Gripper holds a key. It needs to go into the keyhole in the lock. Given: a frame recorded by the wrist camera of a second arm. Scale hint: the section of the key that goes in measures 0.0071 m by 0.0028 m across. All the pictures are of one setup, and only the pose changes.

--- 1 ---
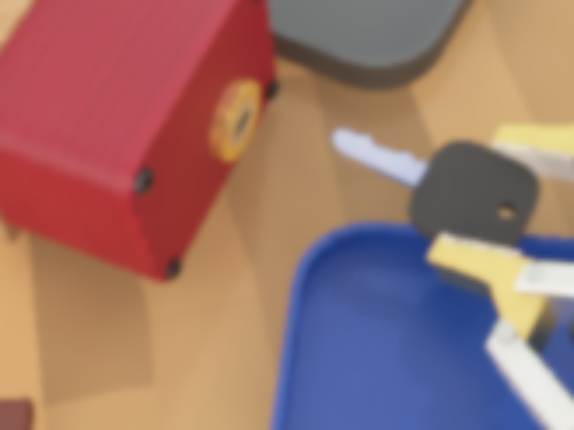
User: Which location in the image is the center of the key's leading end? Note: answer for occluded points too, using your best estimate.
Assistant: (335, 136)
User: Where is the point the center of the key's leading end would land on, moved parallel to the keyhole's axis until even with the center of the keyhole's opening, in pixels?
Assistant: (242, 105)
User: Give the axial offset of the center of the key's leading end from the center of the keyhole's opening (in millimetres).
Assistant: 26

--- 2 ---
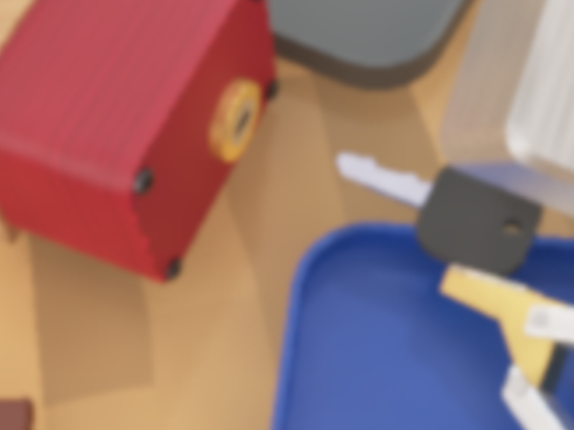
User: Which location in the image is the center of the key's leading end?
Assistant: (339, 160)
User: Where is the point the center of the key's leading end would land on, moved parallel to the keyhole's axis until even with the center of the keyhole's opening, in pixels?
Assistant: (240, 126)
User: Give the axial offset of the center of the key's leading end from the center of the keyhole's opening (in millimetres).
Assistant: 27

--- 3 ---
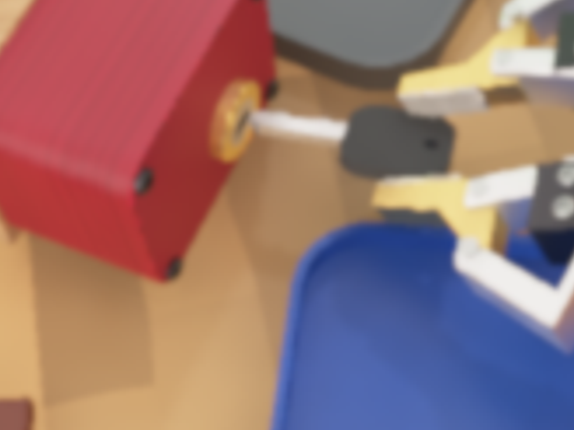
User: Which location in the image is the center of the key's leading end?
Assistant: (251, 119)
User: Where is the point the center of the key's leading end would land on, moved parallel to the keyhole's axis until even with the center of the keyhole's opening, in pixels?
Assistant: (241, 115)
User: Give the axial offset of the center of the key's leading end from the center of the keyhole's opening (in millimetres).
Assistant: 3

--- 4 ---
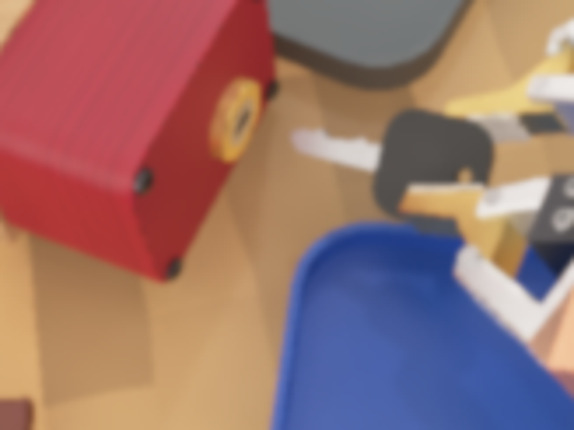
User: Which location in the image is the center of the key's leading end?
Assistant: (294, 135)
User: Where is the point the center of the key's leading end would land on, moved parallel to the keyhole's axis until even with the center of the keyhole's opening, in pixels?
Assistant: (242, 118)
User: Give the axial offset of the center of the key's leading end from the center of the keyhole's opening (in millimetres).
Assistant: 14

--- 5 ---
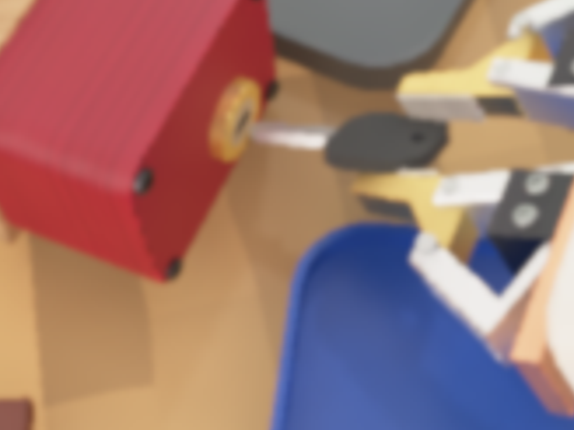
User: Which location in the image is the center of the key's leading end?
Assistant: (252, 129)
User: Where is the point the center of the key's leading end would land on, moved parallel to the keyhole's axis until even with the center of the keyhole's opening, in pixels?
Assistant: (243, 126)
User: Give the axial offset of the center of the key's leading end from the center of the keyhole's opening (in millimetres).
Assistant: 3

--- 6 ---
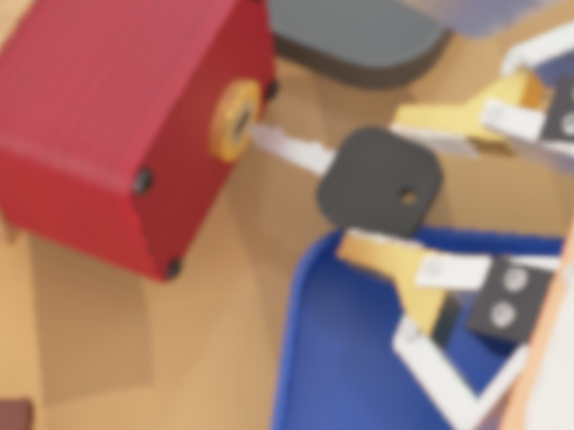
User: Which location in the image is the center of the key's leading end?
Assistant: (252, 129)
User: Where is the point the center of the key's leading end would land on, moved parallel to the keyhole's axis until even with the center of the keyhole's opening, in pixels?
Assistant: (243, 126)
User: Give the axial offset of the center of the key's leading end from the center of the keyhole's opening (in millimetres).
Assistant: 2
